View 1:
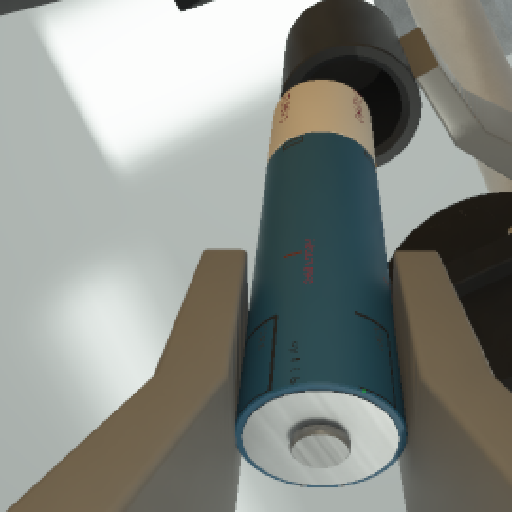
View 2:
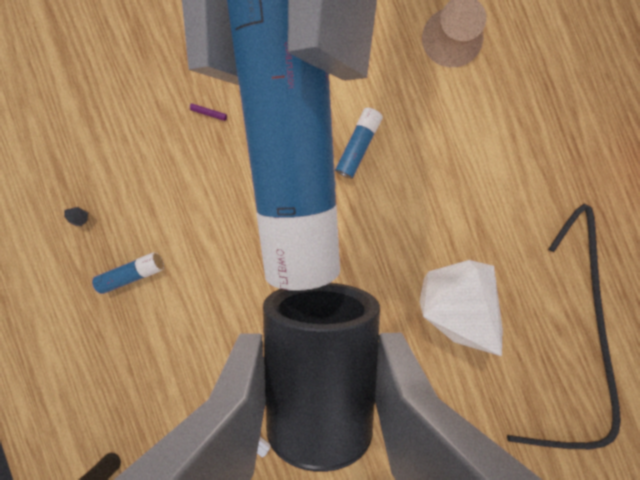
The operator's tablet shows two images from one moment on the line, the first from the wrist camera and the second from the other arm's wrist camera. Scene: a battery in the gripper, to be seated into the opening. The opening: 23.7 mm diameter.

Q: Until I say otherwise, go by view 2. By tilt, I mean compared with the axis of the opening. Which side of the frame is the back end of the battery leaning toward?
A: Left
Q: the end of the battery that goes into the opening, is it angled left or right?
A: right
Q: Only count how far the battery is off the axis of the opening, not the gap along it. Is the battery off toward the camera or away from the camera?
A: away from the camera
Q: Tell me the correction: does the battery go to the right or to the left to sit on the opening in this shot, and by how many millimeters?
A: To the right, 5 millimeters
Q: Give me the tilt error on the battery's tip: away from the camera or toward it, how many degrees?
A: Away from the camera, 6°
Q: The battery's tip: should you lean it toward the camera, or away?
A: toward
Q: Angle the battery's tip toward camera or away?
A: toward
